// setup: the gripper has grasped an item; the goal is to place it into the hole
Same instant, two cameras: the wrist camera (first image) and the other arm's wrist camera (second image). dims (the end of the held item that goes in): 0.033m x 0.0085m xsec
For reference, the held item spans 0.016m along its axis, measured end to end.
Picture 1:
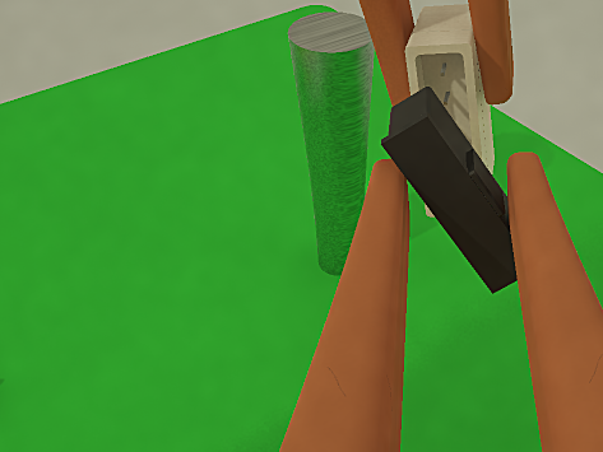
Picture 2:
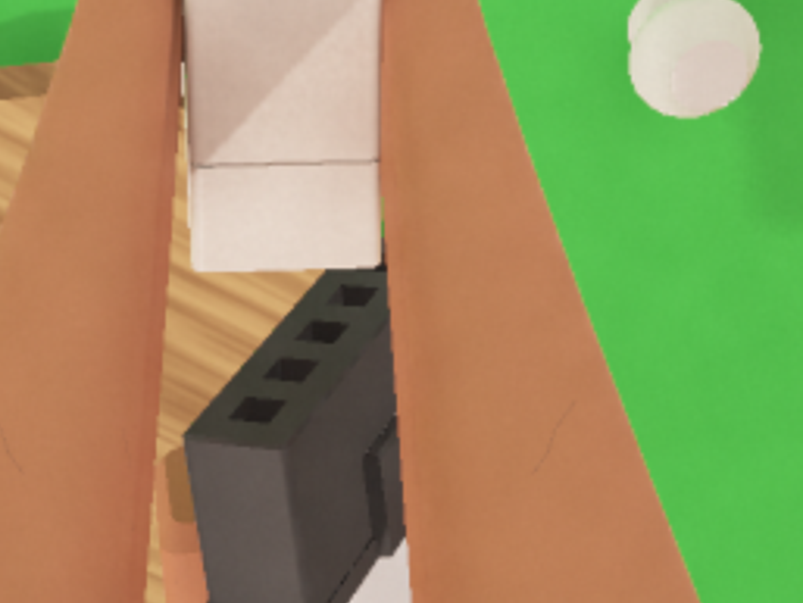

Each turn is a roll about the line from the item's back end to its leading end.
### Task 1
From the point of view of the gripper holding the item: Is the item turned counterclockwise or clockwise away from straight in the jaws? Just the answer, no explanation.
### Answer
counterclockwise
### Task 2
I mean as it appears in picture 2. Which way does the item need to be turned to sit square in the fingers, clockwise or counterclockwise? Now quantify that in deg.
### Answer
counterclockwise, 30.0°
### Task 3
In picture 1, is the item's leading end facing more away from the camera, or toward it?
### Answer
away
